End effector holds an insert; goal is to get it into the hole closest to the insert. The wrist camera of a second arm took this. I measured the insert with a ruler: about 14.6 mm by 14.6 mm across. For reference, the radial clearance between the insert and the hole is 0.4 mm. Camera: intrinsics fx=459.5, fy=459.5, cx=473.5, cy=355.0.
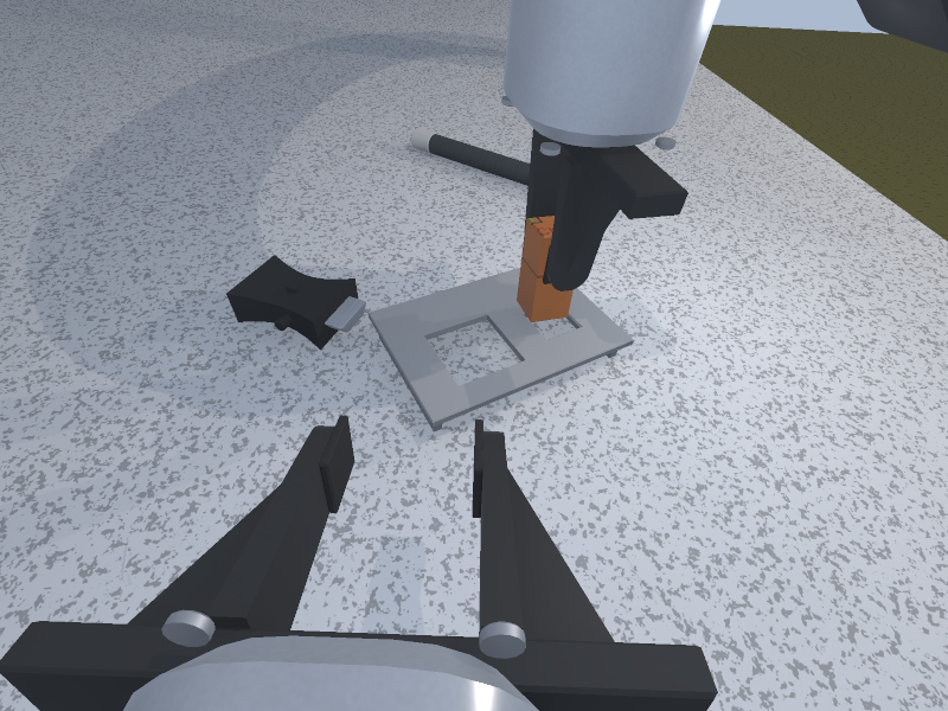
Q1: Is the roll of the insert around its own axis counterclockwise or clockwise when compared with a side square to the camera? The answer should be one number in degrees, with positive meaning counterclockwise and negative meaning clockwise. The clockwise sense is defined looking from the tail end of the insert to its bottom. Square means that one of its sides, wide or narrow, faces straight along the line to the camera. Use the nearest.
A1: 28.1

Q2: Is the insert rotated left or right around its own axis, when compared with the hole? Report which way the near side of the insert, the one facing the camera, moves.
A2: Left

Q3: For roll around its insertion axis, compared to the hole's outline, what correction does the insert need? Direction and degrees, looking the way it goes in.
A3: Counterclockwise 12.7°

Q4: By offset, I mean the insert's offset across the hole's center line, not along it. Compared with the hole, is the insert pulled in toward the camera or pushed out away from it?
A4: Pushed out

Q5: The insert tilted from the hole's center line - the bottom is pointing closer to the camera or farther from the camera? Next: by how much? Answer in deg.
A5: Closer, 5.8°

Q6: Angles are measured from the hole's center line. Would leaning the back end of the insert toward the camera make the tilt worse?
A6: No

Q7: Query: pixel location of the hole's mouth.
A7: x=551, y=319

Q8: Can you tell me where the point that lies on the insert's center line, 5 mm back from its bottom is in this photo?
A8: x=543, y=298

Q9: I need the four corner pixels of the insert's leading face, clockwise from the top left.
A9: x=518, y=302, x=550, y=297, x=565, y=317, x=531, y=322

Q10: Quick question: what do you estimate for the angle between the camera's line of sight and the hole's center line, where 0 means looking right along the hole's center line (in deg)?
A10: 49.5°

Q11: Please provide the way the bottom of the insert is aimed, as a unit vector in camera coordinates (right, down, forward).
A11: [-0.04, 0.76, 0.65]

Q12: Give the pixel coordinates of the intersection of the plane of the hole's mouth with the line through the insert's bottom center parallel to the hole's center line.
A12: x=540, y=315
